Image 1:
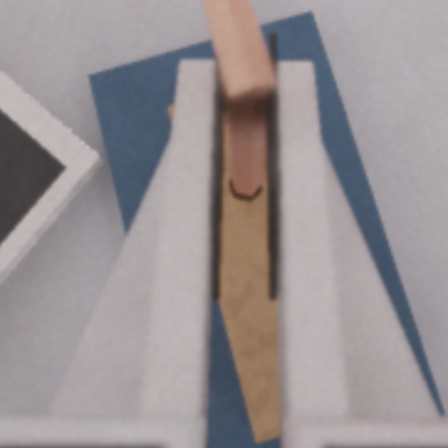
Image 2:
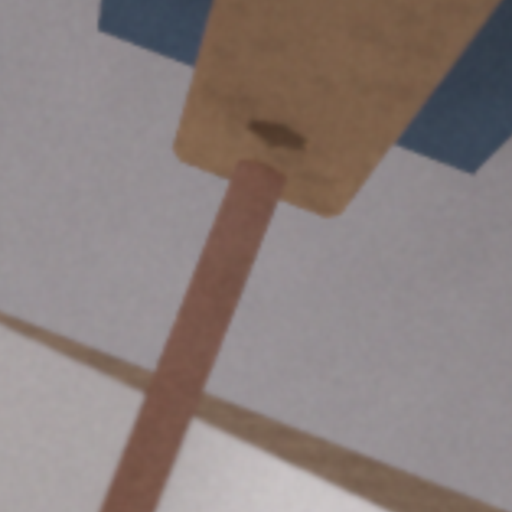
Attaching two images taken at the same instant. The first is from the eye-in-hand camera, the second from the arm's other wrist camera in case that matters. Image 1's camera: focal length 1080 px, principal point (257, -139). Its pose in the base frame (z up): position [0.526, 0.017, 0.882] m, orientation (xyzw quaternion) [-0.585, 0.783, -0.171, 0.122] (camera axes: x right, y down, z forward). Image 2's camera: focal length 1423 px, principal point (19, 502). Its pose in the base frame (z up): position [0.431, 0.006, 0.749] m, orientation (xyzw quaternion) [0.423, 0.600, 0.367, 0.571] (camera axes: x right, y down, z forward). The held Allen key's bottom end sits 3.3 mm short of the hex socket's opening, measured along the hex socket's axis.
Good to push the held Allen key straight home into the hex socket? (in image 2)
Yes. It's lined up and straight, so slide it straight in.
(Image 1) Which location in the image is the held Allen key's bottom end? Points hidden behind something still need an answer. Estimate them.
(246, 179)
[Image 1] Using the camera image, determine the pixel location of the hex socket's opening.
(245, 184)
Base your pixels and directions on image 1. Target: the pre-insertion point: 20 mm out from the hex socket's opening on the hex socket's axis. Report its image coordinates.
(245, 164)
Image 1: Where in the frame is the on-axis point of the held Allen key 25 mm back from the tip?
(246, 154)
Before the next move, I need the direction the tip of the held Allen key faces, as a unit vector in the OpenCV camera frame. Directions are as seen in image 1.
[-0.01, 0.41, 0.91]
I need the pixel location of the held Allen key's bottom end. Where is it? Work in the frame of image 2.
(261, 171)
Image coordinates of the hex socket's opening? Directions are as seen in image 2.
(277, 137)
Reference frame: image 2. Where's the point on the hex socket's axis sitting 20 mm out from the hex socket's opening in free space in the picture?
(192, 351)
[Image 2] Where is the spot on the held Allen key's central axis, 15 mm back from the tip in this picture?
(197, 332)
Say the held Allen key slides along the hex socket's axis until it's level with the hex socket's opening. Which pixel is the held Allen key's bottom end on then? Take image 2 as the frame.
(275, 137)
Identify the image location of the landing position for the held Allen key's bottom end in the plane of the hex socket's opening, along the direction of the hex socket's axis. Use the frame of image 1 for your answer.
(246, 182)
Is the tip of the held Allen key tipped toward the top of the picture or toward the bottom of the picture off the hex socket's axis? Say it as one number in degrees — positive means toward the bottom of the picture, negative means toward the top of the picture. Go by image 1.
0
